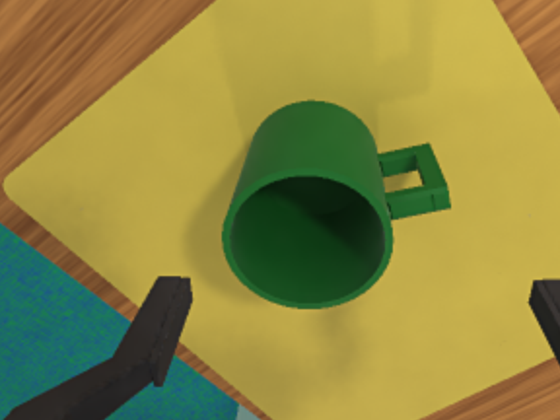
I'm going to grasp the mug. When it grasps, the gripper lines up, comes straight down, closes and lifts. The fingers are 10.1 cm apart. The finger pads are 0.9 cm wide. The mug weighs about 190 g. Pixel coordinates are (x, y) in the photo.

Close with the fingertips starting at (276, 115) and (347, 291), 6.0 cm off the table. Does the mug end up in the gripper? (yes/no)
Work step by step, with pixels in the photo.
Way in: clear.
The fingers overlap it by 2.0 cm from their tips.
Width at the pads: 7.3 cm
Once gripped, the pads press on it head-on.
Weight: about 190 g
Center of mass: (322, 188), 0.2 cm horizontally from the middle of where it's gripped
The pads can hold that.
Answer: yes
